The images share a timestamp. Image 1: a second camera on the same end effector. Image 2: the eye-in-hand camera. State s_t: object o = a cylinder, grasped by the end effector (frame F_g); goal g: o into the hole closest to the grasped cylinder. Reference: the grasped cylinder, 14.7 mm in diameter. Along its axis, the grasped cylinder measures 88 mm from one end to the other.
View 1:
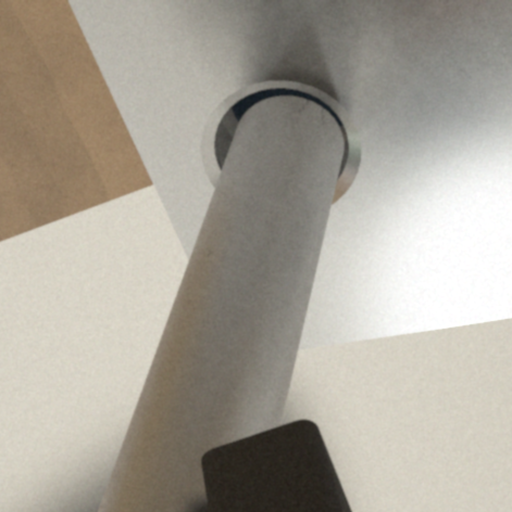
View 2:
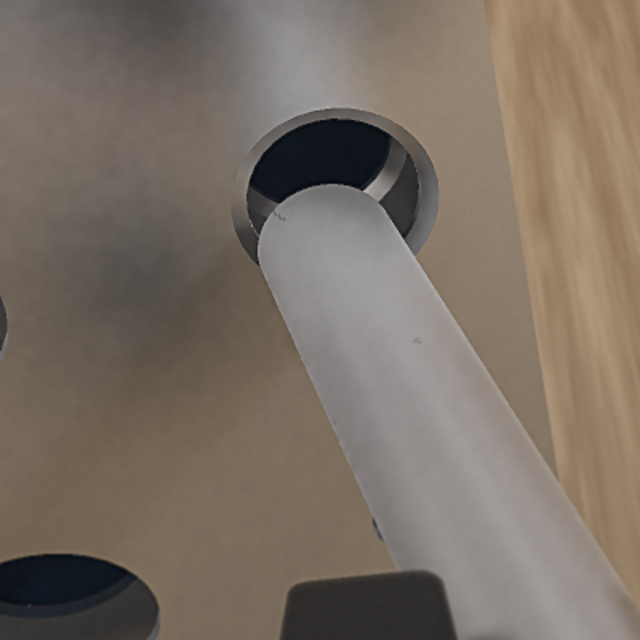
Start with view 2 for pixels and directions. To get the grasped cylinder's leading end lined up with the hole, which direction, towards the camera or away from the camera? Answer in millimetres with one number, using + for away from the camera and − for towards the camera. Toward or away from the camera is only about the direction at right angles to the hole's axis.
-3
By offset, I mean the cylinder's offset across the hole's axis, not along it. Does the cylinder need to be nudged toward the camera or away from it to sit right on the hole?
Toward it
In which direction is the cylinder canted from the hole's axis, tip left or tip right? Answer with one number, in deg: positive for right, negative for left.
-5
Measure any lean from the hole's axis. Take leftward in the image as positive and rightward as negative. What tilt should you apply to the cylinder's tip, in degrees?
-5°
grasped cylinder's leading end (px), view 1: (288, 144)
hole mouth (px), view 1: (279, 154)
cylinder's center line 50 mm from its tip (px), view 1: (205, 426)
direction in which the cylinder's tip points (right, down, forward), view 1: [0.25, -0.74, 0.63]
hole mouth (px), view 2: (338, 204)
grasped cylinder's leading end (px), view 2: (327, 246)
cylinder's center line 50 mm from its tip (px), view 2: (488, 543)
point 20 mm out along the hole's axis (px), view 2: (376, 303)
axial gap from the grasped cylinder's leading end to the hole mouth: 3 mm
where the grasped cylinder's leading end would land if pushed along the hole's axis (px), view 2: (322, 232)
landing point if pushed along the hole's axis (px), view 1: (290, 132)
